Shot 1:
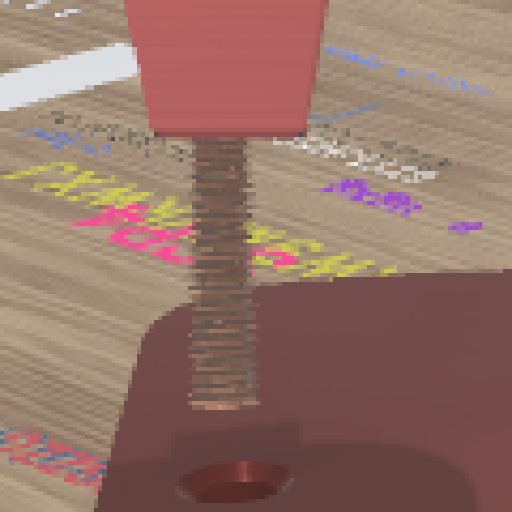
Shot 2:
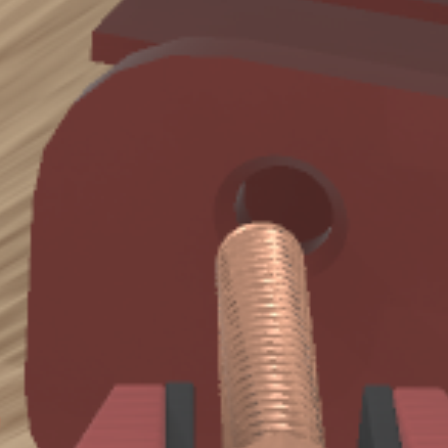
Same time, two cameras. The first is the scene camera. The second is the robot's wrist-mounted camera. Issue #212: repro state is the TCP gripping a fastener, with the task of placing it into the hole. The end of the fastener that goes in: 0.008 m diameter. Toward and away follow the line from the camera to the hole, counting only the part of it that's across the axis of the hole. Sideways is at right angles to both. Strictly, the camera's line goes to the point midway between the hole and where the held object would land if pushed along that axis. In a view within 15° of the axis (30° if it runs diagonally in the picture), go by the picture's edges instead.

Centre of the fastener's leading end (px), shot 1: (224, 405)
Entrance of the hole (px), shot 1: (234, 482)
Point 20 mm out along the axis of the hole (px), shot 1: (216, 307)
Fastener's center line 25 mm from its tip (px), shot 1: (220, 171)
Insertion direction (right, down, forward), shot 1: [0.06, 0.89, 0.46]
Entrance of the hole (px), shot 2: (279, 220)
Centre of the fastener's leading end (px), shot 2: (259, 258)
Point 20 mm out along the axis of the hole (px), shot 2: (230, 318)
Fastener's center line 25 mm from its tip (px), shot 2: (272, 424)
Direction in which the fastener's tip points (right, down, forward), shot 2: [0.00, -0.62, 0.79]
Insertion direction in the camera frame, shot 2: [0.26, -0.53, 0.81]
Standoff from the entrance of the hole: 8.9 mm
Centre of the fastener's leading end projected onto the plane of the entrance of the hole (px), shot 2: (280, 217)
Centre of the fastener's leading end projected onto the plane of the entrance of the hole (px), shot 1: (232, 482)
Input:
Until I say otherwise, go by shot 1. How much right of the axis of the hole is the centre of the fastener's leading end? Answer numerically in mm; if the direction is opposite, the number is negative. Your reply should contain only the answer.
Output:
-0.3
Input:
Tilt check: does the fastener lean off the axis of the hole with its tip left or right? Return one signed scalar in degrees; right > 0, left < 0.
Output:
-5
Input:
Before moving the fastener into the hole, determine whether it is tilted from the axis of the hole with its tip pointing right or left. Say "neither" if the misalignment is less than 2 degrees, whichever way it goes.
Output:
Left
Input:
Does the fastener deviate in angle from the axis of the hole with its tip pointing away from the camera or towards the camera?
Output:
Towards
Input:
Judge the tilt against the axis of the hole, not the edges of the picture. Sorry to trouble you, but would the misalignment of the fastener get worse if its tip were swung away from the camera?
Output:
No
